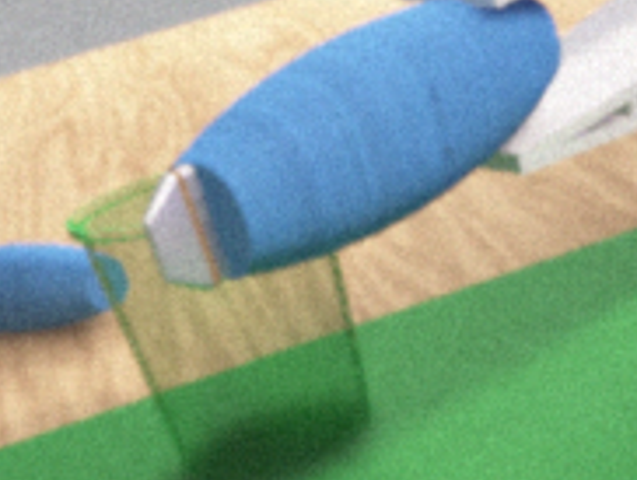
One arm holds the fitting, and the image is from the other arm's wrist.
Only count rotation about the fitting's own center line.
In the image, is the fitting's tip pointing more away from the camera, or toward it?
Toward
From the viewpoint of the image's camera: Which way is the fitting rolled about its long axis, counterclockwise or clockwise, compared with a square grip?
Counterclockwise
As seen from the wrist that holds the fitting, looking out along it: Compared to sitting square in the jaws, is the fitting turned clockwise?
Yes
